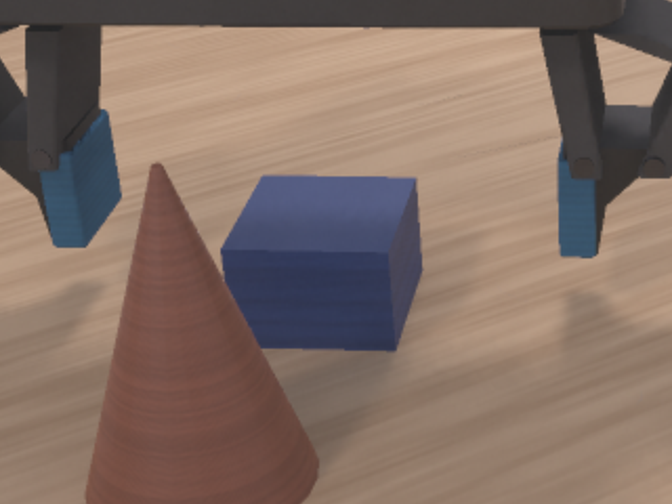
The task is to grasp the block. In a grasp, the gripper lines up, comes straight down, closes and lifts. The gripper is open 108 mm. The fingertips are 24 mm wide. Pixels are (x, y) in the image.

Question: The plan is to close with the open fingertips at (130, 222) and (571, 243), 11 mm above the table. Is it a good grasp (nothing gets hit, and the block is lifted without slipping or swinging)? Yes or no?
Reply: Yes
